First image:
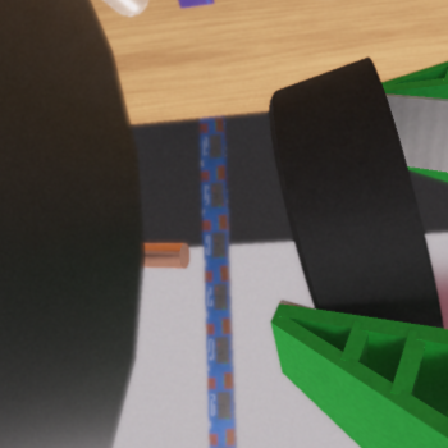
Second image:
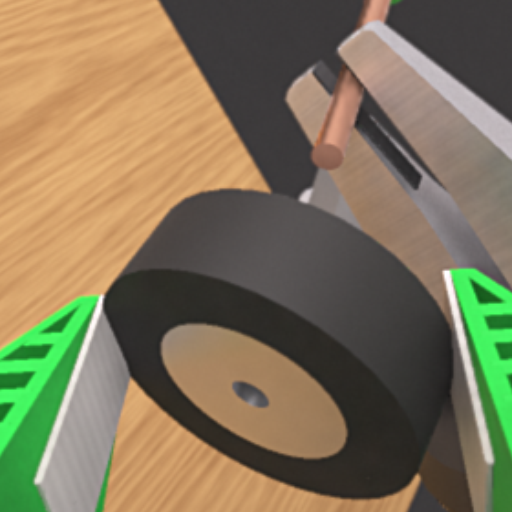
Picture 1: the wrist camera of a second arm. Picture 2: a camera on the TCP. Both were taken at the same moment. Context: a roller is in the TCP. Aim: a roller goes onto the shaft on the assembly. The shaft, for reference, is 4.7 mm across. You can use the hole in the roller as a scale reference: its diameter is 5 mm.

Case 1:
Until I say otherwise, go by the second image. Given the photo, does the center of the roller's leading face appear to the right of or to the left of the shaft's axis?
Right
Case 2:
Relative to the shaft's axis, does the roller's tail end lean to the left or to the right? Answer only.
Left
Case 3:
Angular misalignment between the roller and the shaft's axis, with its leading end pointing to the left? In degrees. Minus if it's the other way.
-11
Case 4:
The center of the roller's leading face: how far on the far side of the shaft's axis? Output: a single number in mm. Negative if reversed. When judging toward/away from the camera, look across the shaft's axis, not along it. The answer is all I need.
7.0
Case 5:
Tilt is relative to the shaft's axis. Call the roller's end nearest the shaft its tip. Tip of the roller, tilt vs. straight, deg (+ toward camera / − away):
11°
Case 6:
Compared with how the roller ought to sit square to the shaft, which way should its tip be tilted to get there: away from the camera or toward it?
Away from the camera
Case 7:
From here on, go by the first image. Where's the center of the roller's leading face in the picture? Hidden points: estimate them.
[309, 228]
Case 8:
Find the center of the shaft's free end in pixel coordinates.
[185, 255]
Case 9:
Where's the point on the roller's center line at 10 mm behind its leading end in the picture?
[376, 210]
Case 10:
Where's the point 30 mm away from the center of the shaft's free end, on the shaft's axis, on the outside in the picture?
[355, 258]
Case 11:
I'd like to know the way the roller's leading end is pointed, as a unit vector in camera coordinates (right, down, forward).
[-0.91, 0.24, 0.33]
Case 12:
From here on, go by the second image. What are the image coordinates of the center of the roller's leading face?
[300, 308]
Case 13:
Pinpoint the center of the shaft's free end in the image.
[327, 156]
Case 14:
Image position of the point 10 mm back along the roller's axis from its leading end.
[265, 369]
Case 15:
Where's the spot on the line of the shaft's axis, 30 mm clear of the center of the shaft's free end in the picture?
[280, 300]
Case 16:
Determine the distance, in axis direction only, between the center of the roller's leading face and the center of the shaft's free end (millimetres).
23.8
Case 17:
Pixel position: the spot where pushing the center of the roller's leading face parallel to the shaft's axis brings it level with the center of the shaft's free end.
[333, 197]
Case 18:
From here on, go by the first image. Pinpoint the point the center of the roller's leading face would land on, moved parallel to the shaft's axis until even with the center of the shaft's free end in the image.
[171, 229]
